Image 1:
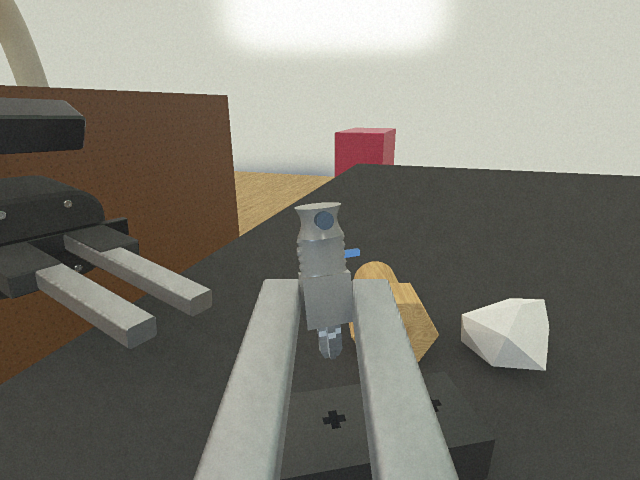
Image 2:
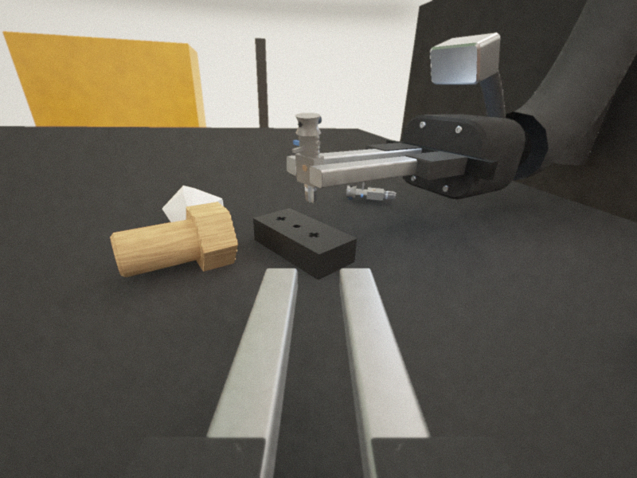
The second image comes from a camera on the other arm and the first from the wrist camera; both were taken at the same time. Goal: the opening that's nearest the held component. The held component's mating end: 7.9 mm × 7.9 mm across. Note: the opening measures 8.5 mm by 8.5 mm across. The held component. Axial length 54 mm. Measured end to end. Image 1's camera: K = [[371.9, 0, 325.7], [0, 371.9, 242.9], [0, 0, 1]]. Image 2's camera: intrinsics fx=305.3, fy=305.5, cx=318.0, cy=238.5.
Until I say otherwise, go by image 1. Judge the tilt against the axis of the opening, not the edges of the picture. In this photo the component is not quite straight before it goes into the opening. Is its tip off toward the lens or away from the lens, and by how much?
Toward the lens, 7°
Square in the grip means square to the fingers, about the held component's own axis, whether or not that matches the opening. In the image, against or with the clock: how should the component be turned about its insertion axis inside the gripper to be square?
with the clock
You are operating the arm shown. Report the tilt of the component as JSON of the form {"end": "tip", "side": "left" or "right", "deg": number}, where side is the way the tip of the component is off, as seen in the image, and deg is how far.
{"end": "tip", "side": "right", "deg": 5}
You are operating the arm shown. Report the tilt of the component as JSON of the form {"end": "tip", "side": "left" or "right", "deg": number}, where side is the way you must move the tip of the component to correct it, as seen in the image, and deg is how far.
{"end": "tip", "side": "left", "deg": 5}
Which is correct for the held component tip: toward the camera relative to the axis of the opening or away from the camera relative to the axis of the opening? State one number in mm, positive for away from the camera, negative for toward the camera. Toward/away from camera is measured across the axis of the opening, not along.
3.4
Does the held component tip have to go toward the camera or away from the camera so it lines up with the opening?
Toward
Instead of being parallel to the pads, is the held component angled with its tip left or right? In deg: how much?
5° right
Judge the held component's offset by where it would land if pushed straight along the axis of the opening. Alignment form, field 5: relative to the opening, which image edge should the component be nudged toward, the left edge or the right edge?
Right edge
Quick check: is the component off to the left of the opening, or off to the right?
It's off to the left.
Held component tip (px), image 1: (331, 355)
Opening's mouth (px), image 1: (334, 419)
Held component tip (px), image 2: (311, 201)
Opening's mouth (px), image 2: (313, 234)
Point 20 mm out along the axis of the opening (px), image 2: (314, 208)
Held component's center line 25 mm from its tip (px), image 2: (309, 164)
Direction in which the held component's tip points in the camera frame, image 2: [0.02, 0.83, 0.56]
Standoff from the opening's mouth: 25.9 mm
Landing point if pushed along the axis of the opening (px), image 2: (310, 236)
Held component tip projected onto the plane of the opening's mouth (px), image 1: (331, 412)
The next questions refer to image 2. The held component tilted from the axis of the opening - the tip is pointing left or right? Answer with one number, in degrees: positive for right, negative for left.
3
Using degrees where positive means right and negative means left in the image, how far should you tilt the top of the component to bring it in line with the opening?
3°
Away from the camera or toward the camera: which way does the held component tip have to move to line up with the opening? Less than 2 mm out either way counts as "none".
Away
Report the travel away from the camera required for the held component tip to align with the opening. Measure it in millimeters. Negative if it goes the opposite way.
2.8
